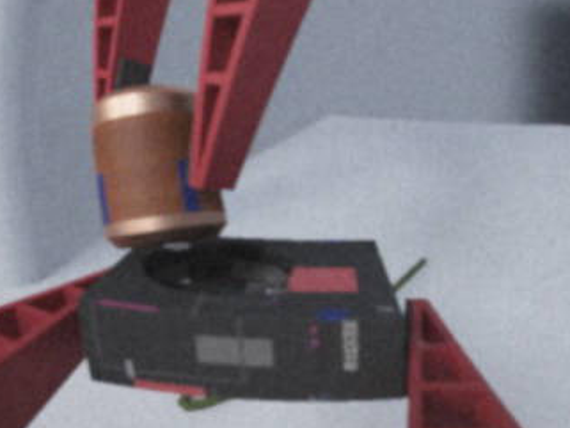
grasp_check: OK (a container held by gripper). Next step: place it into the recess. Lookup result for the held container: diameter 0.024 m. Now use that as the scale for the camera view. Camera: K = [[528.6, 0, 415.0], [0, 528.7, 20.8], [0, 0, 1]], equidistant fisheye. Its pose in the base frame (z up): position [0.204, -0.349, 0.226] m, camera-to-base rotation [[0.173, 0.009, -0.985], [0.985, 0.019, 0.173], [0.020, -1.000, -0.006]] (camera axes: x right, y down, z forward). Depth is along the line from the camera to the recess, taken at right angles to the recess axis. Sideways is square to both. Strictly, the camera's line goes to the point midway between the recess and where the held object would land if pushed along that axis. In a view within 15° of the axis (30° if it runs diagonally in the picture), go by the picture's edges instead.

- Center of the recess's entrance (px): (218, 264)
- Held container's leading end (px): (168, 243)
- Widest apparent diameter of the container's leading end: 103 px
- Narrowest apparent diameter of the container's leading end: 4 px
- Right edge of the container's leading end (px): (219, 235)
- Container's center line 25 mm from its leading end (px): (149, 115)
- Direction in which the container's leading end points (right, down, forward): [0.25, 0.90, -0.35]
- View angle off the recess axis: 70°
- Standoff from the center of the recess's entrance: 5 mm
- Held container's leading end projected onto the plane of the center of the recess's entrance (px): (170, 267)
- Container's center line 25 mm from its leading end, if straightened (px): (165, 110)
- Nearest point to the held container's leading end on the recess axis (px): (217, 240)

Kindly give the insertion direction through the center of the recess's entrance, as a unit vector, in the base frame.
[0.12, -0.02, -0.99]

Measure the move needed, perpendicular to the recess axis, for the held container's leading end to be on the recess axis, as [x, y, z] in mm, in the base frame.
[-3.7, 8.8, -0.6]

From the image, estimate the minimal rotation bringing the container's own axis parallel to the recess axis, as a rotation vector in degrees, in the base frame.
[-13, 17, -2]

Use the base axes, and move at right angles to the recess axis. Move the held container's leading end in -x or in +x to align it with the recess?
-x

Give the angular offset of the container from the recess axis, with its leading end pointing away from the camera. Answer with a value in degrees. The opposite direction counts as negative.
-19
